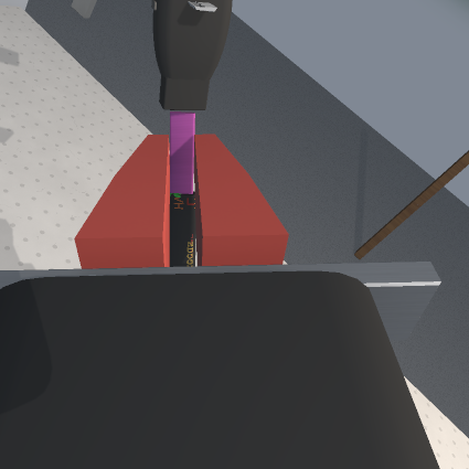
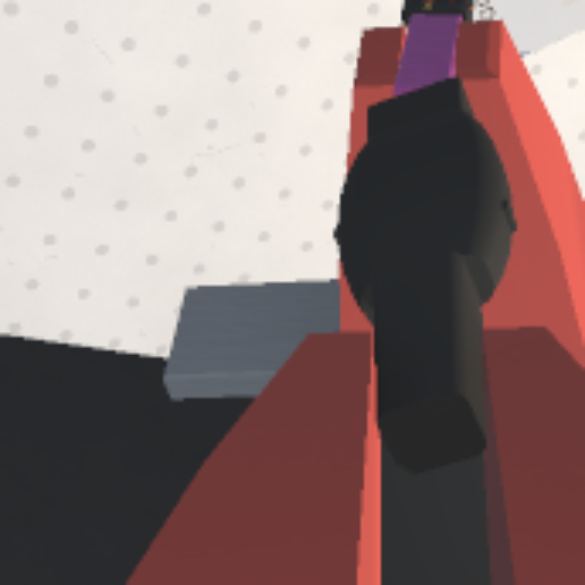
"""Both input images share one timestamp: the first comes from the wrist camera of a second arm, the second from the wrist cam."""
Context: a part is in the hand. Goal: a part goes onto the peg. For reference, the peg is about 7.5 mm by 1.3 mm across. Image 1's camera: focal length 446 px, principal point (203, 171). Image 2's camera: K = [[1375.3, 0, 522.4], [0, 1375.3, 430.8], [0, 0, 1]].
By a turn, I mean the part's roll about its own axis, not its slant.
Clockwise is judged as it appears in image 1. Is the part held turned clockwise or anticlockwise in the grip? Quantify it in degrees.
anticlockwise, 19°
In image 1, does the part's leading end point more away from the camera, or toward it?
away
